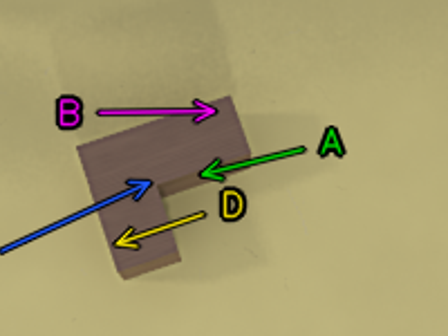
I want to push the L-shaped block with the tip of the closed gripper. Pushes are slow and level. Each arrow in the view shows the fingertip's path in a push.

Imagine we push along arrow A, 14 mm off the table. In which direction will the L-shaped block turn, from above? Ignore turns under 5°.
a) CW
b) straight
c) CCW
b
